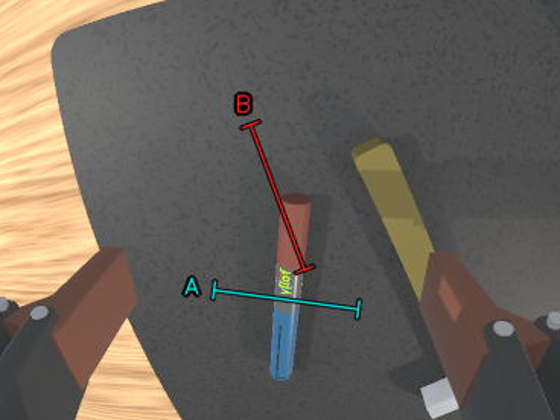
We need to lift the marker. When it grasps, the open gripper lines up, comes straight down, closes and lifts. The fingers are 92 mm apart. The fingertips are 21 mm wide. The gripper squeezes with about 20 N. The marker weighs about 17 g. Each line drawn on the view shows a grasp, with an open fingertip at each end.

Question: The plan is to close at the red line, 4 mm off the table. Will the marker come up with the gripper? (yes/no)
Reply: no
